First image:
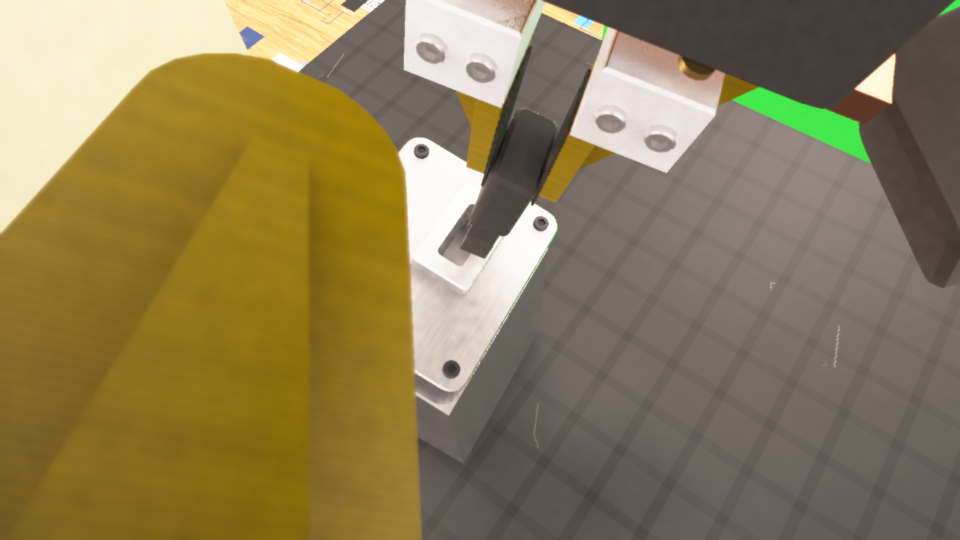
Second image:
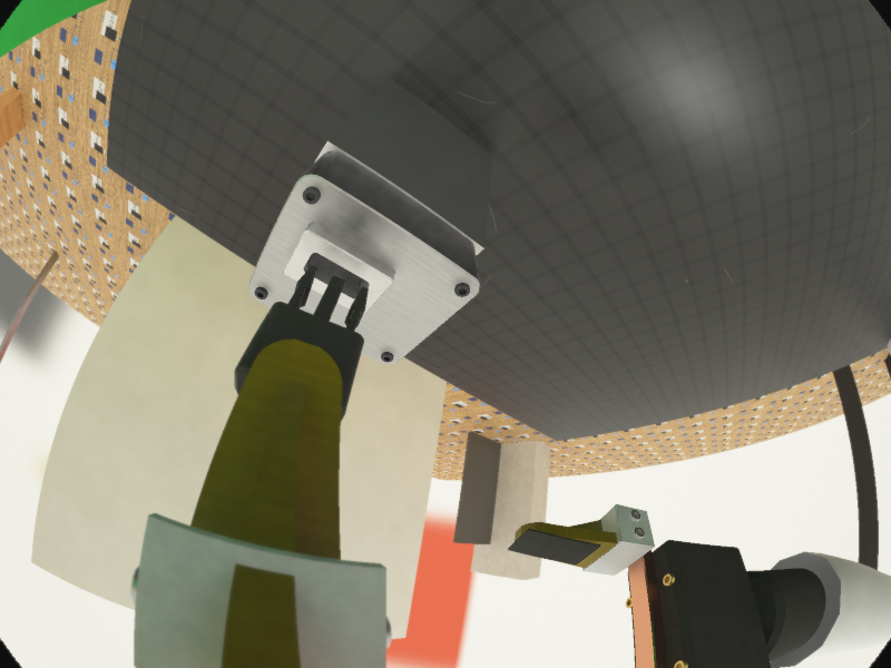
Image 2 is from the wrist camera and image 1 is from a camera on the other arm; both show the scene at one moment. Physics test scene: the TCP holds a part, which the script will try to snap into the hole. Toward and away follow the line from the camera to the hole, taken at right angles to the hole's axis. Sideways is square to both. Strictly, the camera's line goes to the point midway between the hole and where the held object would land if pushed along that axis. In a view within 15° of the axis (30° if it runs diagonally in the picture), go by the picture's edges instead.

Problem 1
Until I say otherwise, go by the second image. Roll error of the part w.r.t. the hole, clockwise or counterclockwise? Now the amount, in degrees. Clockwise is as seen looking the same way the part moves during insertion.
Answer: 12° counterclockwise
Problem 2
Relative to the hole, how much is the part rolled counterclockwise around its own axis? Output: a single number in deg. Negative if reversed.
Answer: 12
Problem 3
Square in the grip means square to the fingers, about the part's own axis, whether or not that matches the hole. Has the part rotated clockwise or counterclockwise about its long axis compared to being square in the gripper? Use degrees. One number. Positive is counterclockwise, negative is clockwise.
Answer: 1
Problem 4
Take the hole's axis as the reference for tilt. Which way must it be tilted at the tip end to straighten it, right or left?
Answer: left
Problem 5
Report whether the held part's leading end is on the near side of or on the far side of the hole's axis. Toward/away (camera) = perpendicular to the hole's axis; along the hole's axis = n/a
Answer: near side
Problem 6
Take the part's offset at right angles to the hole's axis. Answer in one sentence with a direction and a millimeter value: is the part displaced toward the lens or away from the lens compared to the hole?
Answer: It is displaced 3 mm toward the lens.
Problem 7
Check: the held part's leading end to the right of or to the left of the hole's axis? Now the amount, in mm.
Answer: 1 mm right
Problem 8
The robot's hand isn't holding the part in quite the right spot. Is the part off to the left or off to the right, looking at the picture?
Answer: It's off to the right.
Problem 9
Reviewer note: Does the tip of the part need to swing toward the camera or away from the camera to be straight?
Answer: The tip needs to swing 4° toward the camera.
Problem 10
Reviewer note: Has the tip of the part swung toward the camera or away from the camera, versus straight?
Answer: The tip has swung 4° away from the camera.
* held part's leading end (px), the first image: (481, 229)
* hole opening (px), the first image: (466, 234)
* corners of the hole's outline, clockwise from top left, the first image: (470, 201), (495, 216), (461, 268), (435, 252)
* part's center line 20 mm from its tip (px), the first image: (503, 190)
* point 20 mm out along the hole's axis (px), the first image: (478, 200)
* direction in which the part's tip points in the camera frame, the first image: [-0.27, 0.41, 0.87]
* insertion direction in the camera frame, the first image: [-0.19, 0.37, 0.91]
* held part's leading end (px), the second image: (336, 287)
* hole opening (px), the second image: (336, 276)
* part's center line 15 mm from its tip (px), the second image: (318, 324)
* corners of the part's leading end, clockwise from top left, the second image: (311, 264), (368, 289), (359, 308), (305, 286)
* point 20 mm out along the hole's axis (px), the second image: (318, 327)
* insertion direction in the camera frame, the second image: [-0.01, -0.73, 0.68]
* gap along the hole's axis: 8 mm
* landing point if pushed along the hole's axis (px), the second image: (342, 269)
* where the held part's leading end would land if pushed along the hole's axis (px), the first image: (476, 241)
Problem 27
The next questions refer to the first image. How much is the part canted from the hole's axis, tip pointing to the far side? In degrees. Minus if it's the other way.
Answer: -4
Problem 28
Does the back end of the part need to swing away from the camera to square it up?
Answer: No
